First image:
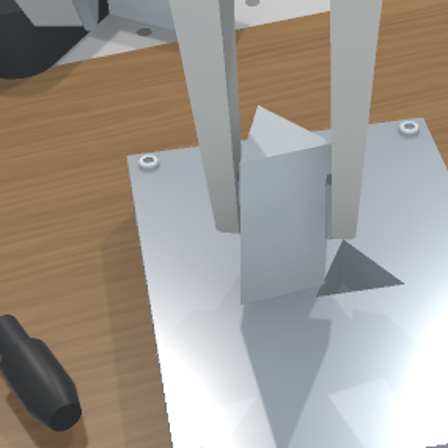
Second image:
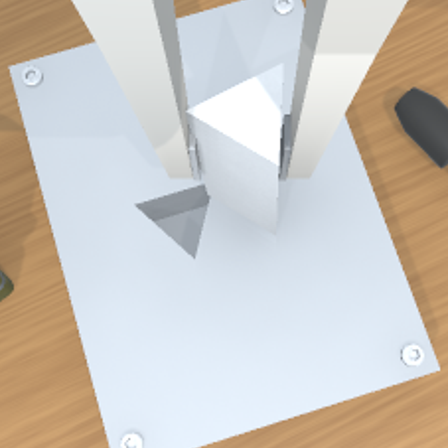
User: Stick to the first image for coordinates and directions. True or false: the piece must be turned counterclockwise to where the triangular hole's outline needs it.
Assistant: False
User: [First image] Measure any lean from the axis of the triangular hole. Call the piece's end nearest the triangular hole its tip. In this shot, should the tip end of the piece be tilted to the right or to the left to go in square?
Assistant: It should be tilted to the right.
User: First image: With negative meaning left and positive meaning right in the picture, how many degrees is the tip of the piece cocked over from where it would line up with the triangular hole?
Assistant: -2°
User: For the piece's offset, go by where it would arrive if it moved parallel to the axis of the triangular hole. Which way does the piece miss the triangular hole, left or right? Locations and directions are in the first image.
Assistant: left
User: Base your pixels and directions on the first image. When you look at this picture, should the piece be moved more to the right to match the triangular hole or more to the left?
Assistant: right
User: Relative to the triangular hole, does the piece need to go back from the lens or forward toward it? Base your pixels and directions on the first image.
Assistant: Back from the lens, 3 mm.
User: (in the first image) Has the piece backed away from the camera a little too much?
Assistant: No
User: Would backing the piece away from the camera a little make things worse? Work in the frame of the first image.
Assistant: No
